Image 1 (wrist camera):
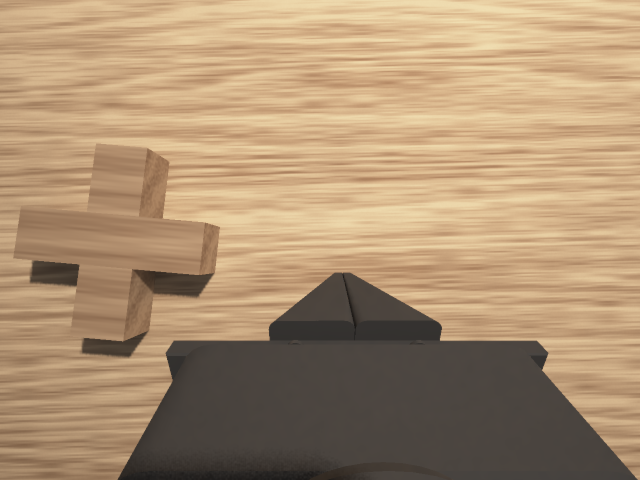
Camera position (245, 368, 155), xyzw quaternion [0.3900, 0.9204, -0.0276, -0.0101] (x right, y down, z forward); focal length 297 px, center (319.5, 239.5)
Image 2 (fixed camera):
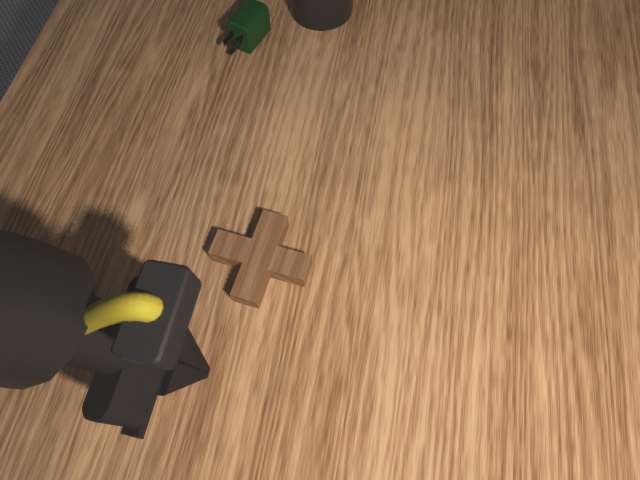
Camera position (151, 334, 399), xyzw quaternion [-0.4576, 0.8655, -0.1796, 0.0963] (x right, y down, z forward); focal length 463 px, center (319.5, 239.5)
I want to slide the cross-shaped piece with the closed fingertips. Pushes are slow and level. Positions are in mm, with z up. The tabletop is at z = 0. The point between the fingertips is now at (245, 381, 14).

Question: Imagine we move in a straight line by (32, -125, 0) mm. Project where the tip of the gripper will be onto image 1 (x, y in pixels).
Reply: (108, 144)

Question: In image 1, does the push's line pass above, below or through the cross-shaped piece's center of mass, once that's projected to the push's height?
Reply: Above it

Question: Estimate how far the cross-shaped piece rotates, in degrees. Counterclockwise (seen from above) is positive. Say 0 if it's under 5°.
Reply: 43
